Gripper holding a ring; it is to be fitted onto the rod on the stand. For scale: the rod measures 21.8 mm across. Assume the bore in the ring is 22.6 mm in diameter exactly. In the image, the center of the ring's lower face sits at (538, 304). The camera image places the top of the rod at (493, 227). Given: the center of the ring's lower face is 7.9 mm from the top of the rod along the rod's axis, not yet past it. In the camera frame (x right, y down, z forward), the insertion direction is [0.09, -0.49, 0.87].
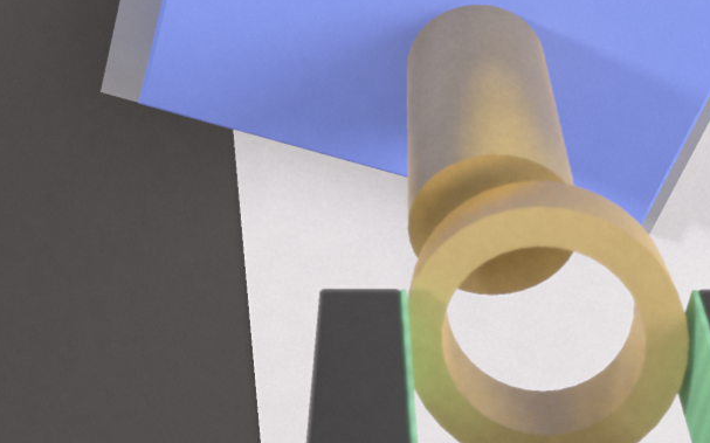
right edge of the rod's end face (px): (580, 217)
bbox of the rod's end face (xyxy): [408, 154, 581, 294]
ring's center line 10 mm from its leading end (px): (541, 335)
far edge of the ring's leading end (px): (553, 424)
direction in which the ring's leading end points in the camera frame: [0.18, -0.19, 0.97]
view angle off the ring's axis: 20°
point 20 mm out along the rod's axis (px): (505, 330)
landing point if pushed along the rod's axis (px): (532, 266)
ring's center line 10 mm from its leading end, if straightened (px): (547, 359)
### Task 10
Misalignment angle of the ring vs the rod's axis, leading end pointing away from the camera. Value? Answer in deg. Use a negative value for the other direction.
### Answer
19
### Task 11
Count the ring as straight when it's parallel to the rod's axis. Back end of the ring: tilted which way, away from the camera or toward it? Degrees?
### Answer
Toward the camera, 19°
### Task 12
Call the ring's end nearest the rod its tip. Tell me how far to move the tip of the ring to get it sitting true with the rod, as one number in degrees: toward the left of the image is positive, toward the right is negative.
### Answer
2°
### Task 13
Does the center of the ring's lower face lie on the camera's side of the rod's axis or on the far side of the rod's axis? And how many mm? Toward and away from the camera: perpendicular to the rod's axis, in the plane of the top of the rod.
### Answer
6.7 mm to the far side
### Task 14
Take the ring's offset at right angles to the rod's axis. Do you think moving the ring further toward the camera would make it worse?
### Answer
No
